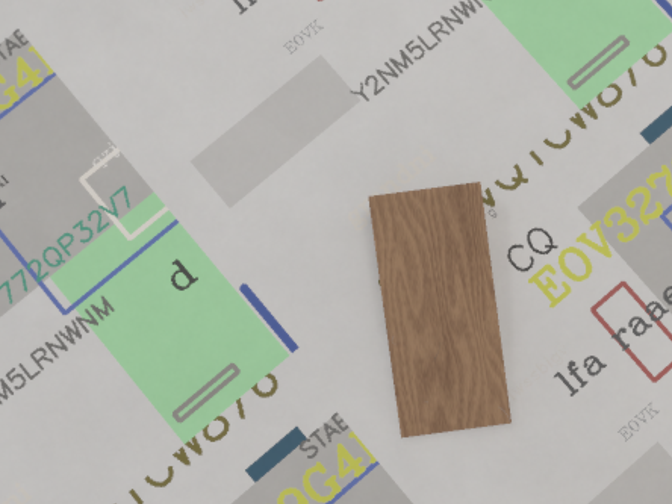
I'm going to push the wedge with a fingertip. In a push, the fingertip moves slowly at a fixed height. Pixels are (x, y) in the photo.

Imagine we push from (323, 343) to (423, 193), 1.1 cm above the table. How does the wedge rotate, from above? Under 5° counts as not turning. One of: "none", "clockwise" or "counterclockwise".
clockwise
